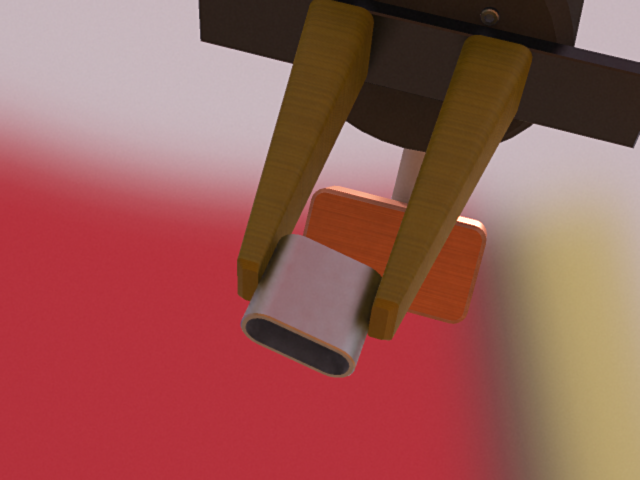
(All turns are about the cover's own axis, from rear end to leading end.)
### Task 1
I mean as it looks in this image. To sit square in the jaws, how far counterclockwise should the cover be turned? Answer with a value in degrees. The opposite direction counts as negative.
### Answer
15
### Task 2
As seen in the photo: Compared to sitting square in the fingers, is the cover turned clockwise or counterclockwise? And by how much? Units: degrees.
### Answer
Clockwise, 15 deg
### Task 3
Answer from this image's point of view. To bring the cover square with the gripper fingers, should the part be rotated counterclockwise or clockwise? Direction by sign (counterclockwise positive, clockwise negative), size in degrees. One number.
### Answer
15
